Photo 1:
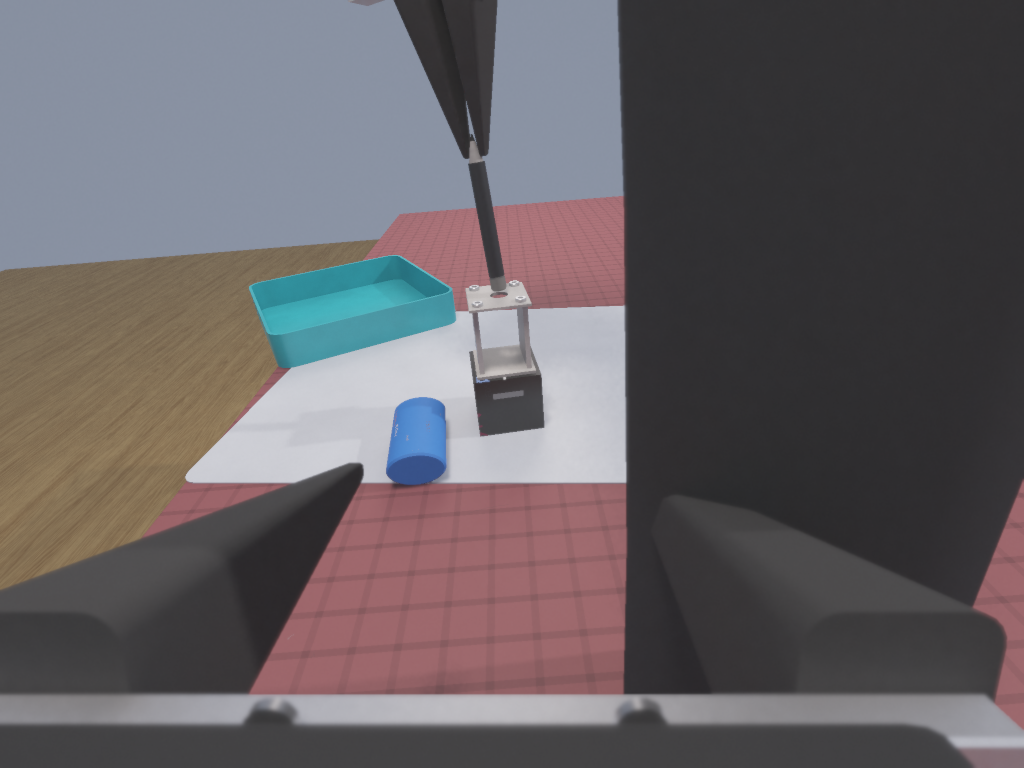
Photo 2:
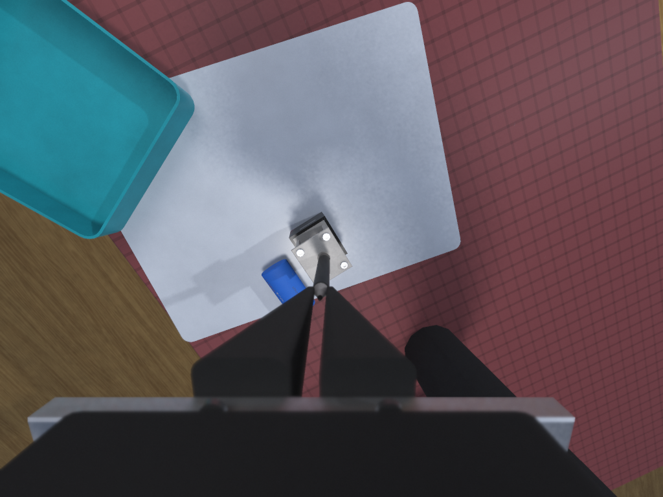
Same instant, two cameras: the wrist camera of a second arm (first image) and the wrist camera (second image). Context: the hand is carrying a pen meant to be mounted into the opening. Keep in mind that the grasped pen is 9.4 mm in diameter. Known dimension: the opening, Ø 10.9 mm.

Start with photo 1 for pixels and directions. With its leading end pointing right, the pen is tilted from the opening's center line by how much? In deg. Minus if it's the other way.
+5
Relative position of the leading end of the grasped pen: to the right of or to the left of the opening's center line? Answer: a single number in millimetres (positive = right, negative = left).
+0.5
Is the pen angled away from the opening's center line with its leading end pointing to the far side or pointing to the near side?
Near side
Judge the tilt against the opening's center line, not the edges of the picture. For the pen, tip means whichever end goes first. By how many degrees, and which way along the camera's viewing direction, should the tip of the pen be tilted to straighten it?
5° away from the camera
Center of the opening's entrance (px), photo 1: (498, 294)
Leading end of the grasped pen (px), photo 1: (499, 289)
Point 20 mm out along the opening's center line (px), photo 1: (495, 262)
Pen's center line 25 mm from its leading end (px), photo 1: (491, 247)
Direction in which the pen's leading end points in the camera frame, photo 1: [0.16, 0.90, 0.40]
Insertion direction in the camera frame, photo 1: [0.07, 0.87, 0.48]
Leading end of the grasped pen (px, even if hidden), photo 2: (324, 258)
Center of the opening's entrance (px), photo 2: (323, 257)
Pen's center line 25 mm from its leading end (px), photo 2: (323, 266)
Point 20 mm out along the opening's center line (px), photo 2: (326, 265)
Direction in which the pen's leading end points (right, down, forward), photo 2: [0.00, -0.21, 0.98]
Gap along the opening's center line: 3.0 mm
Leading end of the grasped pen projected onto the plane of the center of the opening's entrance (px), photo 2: (324, 257)
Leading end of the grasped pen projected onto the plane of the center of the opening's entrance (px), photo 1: (499, 294)
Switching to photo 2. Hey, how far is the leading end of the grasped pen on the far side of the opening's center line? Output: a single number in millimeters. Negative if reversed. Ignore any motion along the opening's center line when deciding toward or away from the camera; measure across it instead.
-0.6
